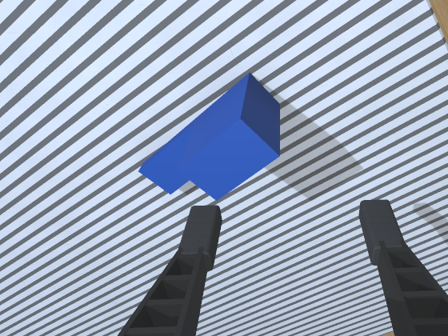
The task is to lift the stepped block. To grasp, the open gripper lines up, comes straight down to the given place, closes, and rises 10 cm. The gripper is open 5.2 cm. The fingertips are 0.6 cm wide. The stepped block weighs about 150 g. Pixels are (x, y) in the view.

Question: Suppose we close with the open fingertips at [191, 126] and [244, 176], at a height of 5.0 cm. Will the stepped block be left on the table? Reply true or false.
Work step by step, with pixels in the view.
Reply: Way in: clear.
The fingers overlap it by 2.1 cm from their tips.
Width at the pads: 3.4 cm
Once gripped, the pads press on it head-on.
Weight: about 150 g
Center of mass: [223, 138], 0.1 cm horizontally from the middle of where it's gripped
The pads can hold that.
Answer: false
